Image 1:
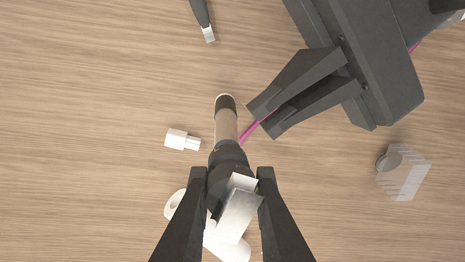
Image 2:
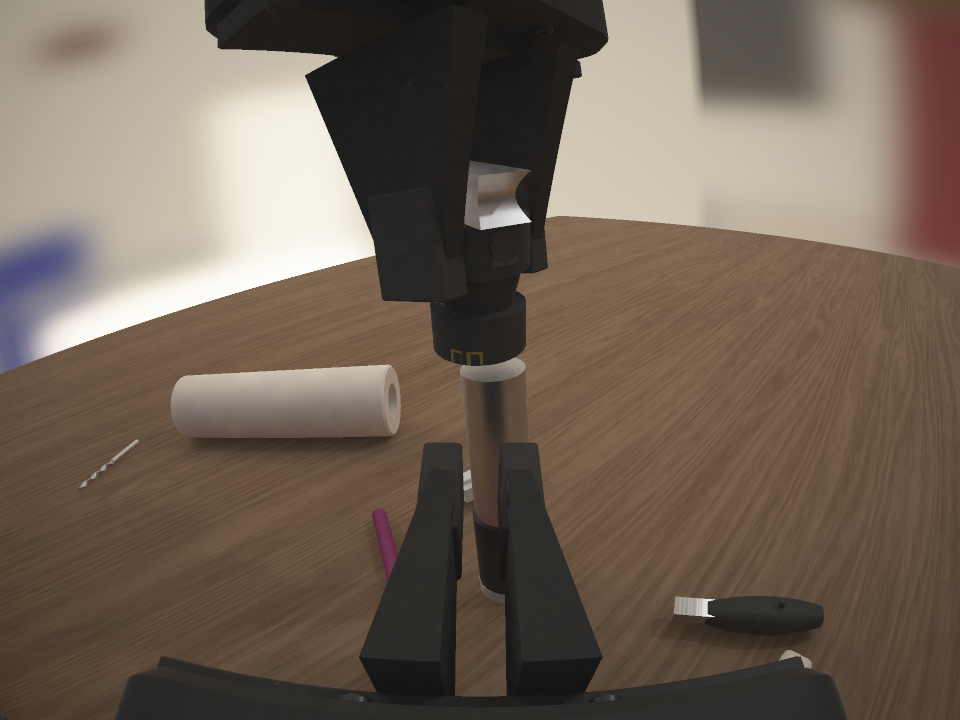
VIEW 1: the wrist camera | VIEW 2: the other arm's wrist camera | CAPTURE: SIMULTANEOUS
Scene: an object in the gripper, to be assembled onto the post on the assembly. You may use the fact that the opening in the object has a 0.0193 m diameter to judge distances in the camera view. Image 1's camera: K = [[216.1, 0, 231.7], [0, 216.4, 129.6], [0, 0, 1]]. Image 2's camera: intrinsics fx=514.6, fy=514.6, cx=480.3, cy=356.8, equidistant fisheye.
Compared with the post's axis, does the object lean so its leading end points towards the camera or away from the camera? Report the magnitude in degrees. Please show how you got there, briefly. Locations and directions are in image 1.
Leading end at (227, 161)
30 mm back along its center line: (232, 192)
If it were straight, that would be at (229, 196)
The difference has a component of 4.0 px towards the camera
At about 1.41 px/mm, that's 4.0 / 1.41 = 2.8 mm
Its back end leans asin(2.8 / 30) = 5° that way, so its leading end points away from the camera
So: Away, 5°

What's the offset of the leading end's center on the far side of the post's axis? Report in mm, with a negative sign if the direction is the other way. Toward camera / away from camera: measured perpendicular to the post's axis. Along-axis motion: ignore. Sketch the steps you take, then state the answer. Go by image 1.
Image 1: leading end at (227, 161), post at (227, 150)
Image 2: leading end at (479, 344), post at (492, 367)
Let g be the gap along the axis, d the offset away from image 1's camera, and s the offset to the right in image 1
s ≈ 0.0 mm
In image 1 it looks 6.6 mm out along the axis: 0.57 g + 0.82 d = 6.6
In image 2 it looks 6.7 mm out along the axis: 0.92 g + 0.23 d - 0.32 s = 6.7
Solving: g = 6.4 mm, d = 3.6 mm
So: 3.6
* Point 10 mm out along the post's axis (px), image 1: (227, 160)
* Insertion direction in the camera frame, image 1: [-0.04, -0.49, 0.87]
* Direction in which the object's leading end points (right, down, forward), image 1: [-0.10, -0.40, 0.91]
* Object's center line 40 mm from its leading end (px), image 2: (473, 196)
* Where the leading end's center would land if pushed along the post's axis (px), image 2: (481, 365)
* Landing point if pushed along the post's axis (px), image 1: (227, 155)
